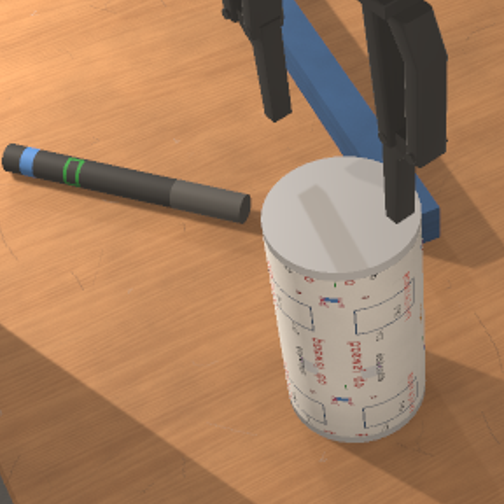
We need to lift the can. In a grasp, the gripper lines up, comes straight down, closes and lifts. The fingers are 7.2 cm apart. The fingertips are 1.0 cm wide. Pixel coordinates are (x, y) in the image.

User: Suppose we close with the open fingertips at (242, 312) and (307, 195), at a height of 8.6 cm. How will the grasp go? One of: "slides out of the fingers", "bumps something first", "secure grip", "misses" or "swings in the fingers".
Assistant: slides out of the fingers
